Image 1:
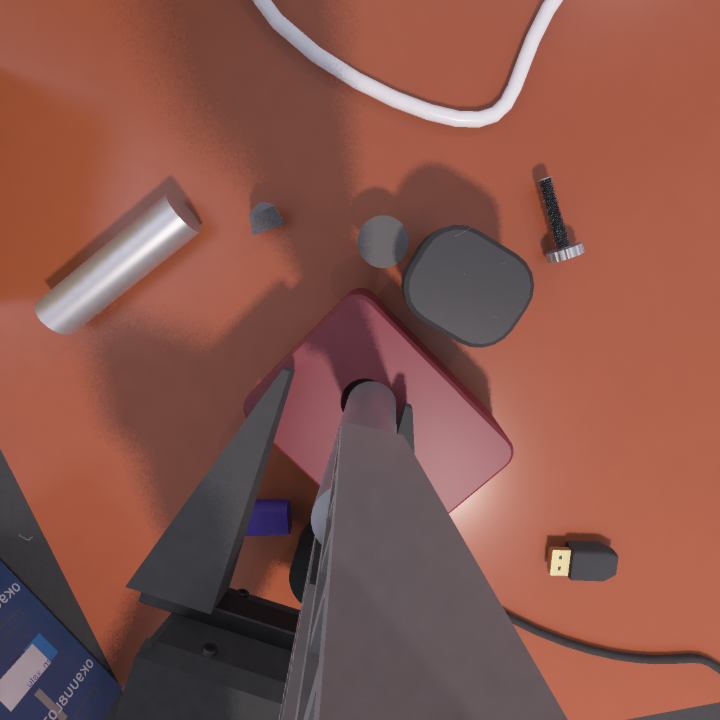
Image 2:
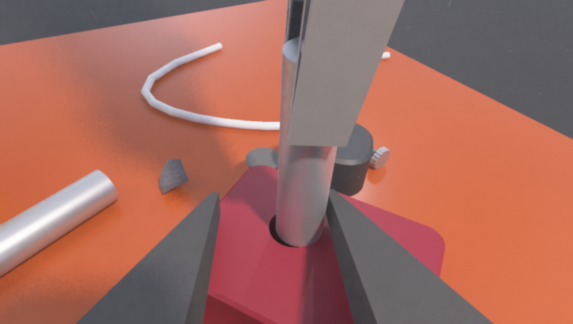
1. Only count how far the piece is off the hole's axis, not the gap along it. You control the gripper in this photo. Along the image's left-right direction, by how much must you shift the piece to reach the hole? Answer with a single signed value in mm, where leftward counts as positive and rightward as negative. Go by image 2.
+3 mm
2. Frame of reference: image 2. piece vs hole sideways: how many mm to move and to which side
3 mm, left
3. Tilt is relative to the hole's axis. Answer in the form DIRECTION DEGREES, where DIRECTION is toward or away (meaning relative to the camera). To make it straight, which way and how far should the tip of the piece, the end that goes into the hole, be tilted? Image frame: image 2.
toward 2
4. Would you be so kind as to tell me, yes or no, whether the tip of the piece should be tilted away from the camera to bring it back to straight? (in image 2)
No
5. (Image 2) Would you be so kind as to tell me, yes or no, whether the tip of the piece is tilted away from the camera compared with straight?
Yes
